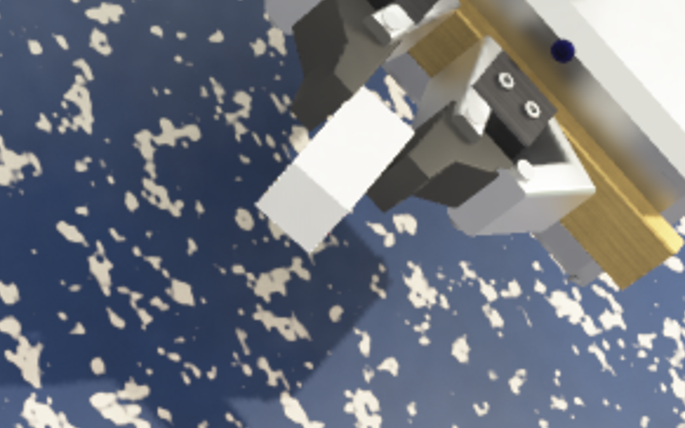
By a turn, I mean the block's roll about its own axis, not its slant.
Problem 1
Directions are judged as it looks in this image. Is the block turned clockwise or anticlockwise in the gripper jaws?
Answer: Anticlockwise
